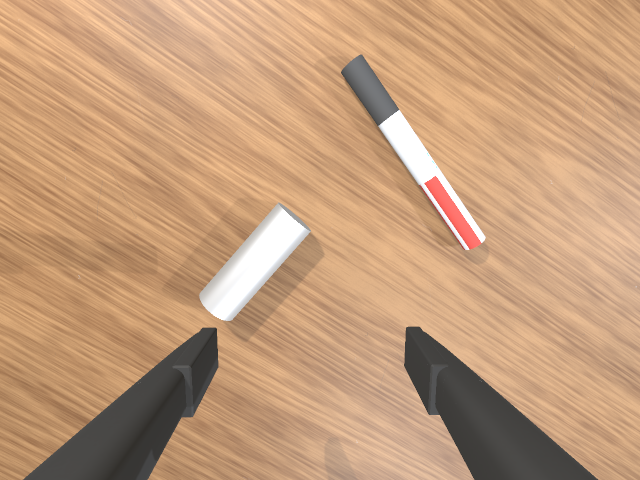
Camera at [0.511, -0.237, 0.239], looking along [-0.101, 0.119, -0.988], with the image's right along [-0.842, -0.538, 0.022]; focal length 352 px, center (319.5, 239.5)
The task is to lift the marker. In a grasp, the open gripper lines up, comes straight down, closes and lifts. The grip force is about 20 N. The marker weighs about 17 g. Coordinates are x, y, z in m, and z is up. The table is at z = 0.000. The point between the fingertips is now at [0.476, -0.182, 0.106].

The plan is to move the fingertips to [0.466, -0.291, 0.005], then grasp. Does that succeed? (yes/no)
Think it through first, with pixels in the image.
Open fingertips: [357, 150] and [472, 151]
Their height above the table: 0.005 m
Way in: clear.
The fingers overlap it by 0.011 m from their tips.
Width at the pads: 0.031 m
Once gripped, the pads press on it head-on.
Weight: about 17 g
Center of mass: [415, 156], 0.005 m horizontally from the middle of where it's gripped
The pads can hold that.
Answer: yes
